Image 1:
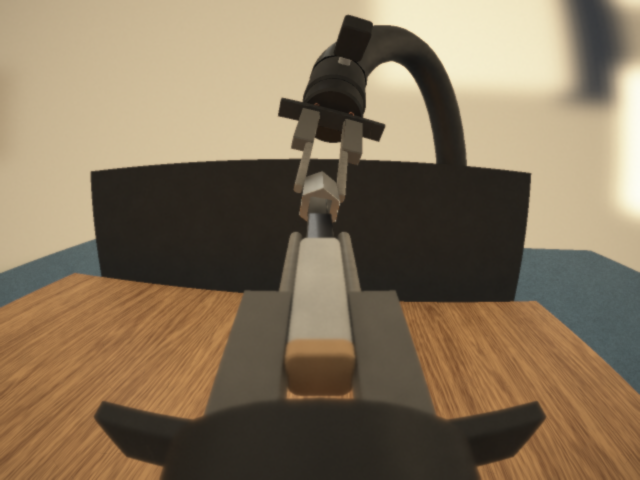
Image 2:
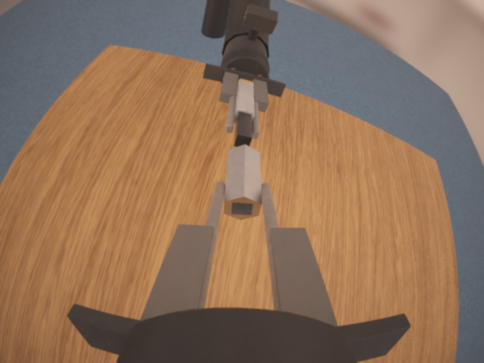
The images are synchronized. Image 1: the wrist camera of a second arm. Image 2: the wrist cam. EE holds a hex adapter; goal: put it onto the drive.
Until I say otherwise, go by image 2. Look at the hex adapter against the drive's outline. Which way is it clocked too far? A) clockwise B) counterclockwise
B
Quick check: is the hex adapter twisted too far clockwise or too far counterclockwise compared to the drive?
counterclockwise
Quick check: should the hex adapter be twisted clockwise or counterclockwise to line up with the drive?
clockwise
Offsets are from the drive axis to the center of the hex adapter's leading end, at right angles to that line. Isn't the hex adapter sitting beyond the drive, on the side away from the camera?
No
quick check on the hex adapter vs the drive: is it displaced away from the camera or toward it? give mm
toward the camera, 1.8 mm
